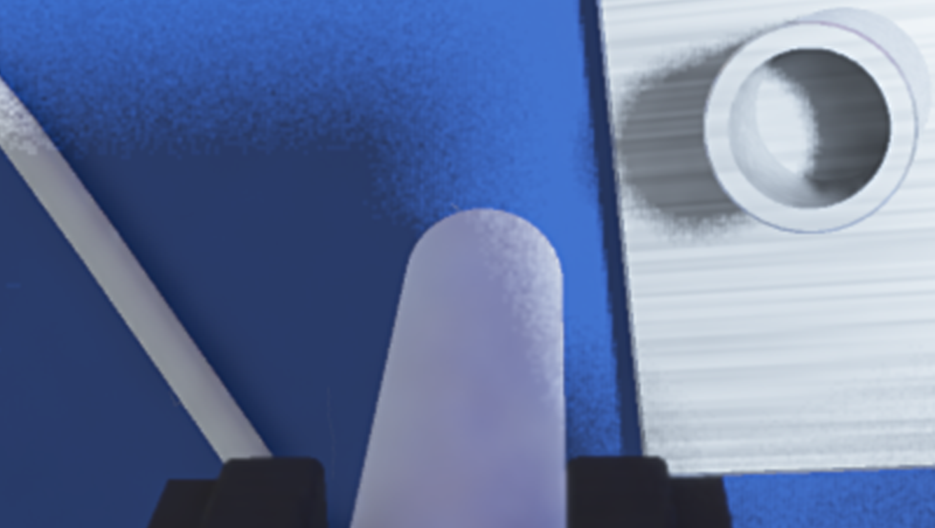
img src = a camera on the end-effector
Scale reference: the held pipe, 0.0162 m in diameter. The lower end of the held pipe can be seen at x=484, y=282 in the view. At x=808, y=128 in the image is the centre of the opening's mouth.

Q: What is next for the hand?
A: Tilt the held pipe's back end 13.5° left and 10.3° toward the top of the picture, pivoting on its tip. Move the held pipe 32.2 mm right and 16.0 mm toward the top of the picture. Then push it straight in.
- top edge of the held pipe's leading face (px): x=483, y=209
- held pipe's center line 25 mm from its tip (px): x=474, y=382
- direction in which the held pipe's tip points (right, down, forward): [0.01, -0.36, 0.93]
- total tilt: 17.1°
